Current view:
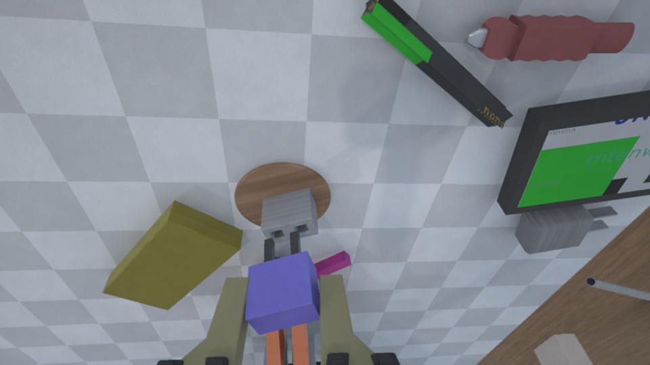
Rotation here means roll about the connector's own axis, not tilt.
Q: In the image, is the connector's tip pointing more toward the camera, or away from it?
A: Away

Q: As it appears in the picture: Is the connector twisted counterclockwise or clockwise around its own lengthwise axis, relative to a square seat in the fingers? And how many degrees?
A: Counterclockwise, 15°

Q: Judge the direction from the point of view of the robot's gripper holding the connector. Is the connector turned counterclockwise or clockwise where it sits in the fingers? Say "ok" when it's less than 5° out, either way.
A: Counterclockwise
